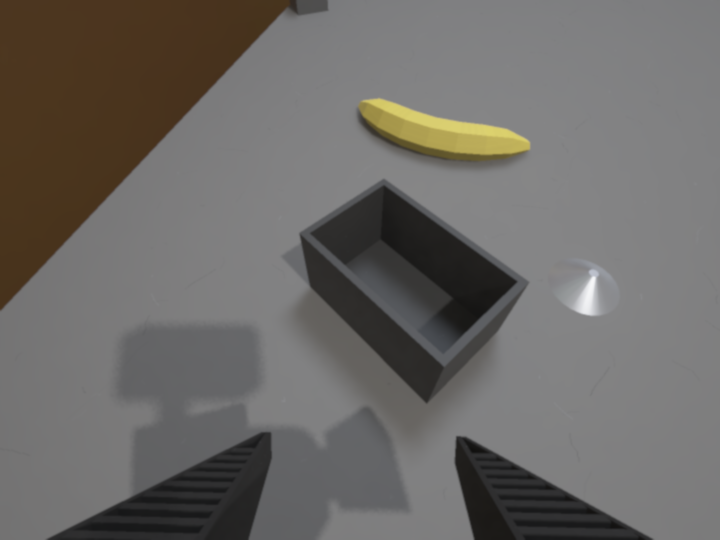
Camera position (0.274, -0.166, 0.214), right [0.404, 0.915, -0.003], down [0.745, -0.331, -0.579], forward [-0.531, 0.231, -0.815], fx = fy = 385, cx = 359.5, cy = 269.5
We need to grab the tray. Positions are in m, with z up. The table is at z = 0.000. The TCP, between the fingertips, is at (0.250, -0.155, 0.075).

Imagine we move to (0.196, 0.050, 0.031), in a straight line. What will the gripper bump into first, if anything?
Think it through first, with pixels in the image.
Path of the gripper's tip: (363, 447) to (626, 231)
Height above the table: 0.075 m to 0.031 m
After 0.109 m, a finger hits the tray at (476, 322).
Answer: The tray
